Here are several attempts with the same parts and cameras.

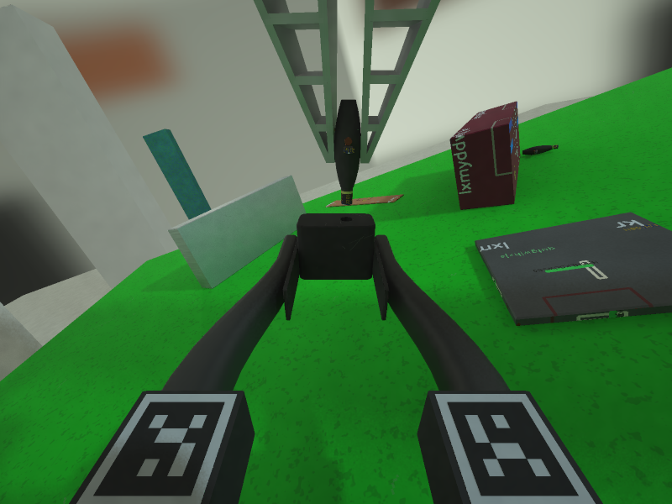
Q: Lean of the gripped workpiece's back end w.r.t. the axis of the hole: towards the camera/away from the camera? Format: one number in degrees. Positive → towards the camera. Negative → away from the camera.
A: 0
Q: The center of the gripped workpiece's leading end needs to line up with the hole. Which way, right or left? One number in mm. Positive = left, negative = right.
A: 0.0
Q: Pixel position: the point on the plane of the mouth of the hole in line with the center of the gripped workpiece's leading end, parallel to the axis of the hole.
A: (346, 219)
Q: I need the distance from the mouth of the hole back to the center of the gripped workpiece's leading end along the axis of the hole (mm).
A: 5.3 mm

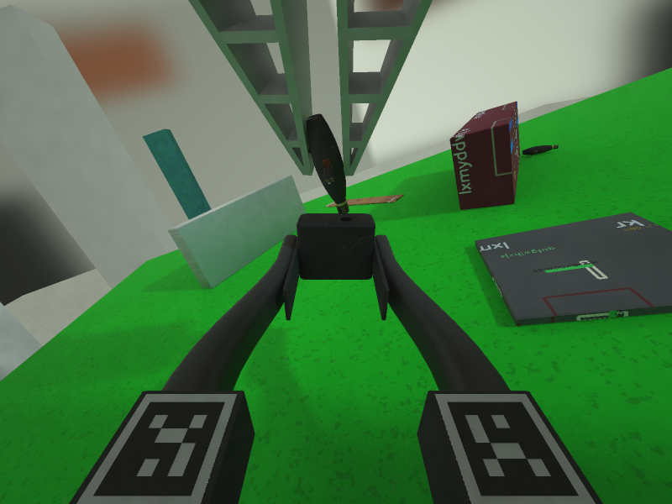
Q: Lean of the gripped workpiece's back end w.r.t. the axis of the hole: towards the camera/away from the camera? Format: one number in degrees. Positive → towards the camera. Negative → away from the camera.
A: +19
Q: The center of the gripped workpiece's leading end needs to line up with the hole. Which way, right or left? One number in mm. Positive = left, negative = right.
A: -0.9
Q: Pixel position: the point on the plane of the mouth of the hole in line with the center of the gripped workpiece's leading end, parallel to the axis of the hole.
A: (343, 221)
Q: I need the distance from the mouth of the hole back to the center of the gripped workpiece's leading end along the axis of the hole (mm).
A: 3.3 mm

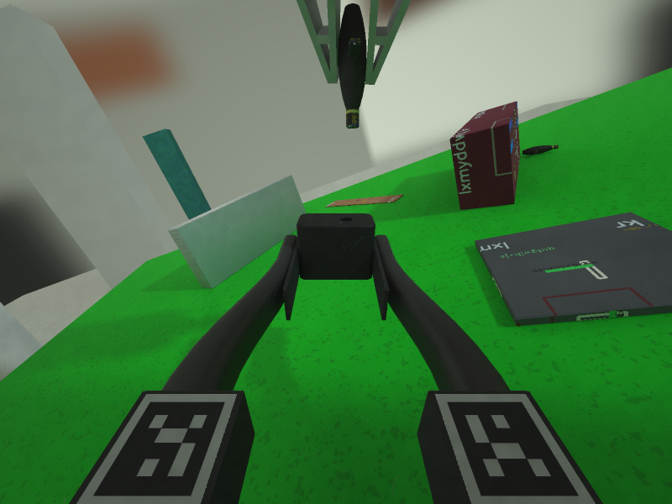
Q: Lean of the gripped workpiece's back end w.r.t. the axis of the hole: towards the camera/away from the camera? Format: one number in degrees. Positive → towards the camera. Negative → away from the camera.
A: -13
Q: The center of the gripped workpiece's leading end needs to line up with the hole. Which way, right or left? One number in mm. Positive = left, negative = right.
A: +1.3
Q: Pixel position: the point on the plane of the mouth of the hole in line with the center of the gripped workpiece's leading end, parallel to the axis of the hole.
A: (350, 218)
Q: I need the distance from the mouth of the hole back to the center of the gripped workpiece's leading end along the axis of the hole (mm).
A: 28.4 mm

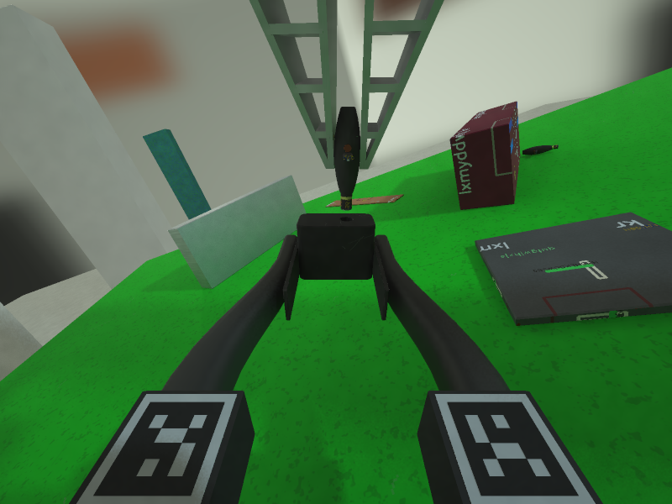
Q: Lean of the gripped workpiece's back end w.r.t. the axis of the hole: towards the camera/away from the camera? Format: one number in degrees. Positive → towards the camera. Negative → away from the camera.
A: 0
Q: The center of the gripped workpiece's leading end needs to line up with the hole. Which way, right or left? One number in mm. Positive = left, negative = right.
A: -0.2
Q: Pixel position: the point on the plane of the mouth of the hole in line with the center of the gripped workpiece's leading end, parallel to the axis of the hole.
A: (346, 219)
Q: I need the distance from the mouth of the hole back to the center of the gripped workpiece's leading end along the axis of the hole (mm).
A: 3.5 mm
